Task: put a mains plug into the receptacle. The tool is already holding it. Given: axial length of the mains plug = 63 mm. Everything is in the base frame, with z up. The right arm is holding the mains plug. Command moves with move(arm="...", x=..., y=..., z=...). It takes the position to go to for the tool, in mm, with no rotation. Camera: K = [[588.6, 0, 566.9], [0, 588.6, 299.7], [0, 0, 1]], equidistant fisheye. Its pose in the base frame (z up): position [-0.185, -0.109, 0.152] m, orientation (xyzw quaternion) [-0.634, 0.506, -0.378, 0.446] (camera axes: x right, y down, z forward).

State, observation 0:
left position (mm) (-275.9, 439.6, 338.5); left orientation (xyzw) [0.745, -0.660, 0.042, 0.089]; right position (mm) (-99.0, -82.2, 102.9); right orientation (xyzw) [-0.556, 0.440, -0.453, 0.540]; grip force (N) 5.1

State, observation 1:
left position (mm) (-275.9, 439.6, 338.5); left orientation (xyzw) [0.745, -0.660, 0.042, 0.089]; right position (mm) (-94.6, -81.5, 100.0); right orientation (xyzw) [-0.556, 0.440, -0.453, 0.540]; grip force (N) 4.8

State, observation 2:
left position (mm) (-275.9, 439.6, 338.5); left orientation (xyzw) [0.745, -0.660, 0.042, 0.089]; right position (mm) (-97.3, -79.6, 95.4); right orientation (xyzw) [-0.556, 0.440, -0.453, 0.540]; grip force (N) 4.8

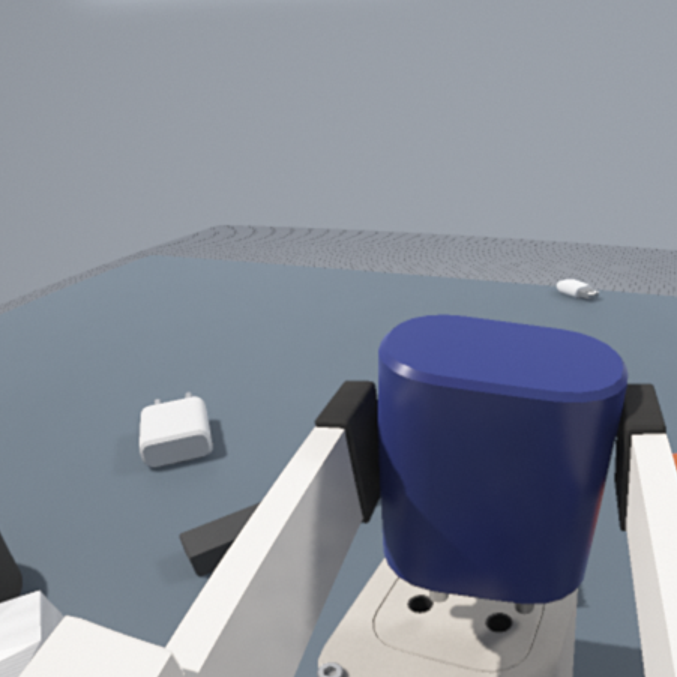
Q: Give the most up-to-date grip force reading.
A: 4.8 N
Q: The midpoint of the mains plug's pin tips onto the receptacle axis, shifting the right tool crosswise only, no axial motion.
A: move(arm="right", x=-98.7, y=-74.5, z=95.4)
